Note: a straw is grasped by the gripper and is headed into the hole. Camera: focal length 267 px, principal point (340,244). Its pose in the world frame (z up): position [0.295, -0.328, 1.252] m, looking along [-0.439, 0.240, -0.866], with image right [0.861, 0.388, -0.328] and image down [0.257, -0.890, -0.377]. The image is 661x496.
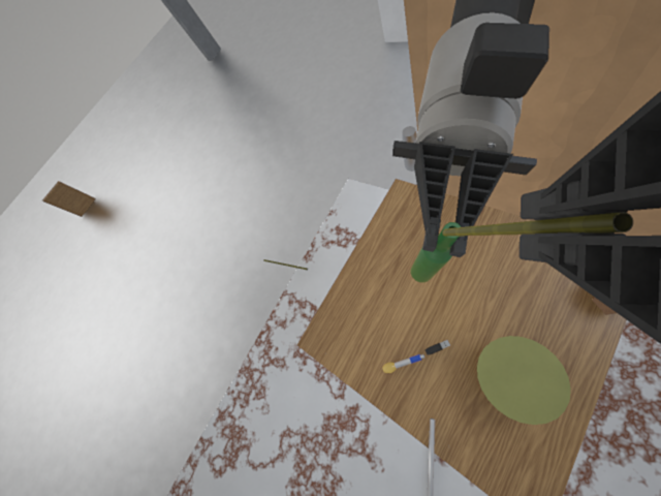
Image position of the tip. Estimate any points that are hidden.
(446,232)
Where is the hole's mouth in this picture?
(452,229)
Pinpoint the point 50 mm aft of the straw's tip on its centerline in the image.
(488,230)
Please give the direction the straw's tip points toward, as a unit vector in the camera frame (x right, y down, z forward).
[0.03, -0.02, 1.00]
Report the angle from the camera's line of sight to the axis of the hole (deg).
26°
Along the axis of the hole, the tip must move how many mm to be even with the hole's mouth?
4 mm
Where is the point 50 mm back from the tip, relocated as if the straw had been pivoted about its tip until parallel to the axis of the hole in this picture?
(474,192)
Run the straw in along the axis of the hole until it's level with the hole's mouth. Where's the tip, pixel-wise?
(444,234)
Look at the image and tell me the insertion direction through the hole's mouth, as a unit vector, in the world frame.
[-0.22, 0.00, -0.97]
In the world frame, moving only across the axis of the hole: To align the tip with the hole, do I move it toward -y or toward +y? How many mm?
+y, 5 mm
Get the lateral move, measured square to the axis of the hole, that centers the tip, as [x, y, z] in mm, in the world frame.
[3.6, 4.8, -0.8]
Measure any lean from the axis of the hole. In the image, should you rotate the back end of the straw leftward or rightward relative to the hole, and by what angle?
Leftward, 5°
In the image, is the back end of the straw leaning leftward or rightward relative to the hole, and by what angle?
Rightward, 5°
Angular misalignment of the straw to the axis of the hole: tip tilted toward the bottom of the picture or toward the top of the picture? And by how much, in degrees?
up, 20°
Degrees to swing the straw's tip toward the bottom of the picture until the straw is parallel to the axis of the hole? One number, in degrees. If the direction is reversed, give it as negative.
20
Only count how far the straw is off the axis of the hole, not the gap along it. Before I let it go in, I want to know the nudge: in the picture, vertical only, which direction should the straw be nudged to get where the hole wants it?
Up
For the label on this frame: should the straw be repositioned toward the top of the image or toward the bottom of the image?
Top
